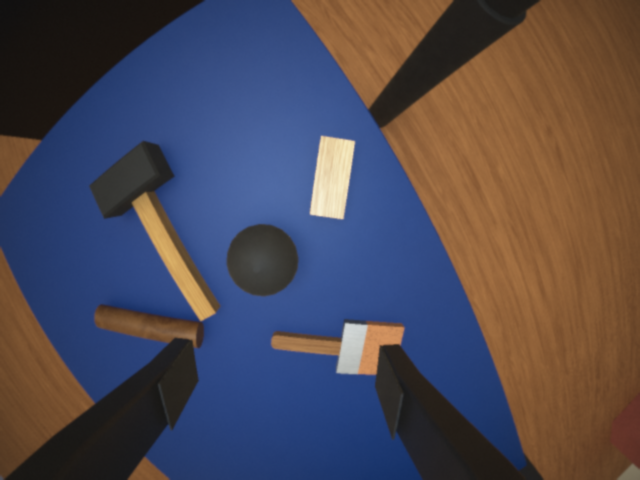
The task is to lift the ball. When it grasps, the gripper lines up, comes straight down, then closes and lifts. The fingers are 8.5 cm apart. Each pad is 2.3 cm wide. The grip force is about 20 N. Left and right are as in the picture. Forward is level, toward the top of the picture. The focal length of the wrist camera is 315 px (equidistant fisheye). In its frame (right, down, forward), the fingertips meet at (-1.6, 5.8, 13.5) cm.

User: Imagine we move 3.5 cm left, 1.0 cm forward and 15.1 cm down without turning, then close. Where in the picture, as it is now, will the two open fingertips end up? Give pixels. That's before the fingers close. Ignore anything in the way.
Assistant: (213, 265) and (305, 267)

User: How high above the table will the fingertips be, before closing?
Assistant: 6.2 cm

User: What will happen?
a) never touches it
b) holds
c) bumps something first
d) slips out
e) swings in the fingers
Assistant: d
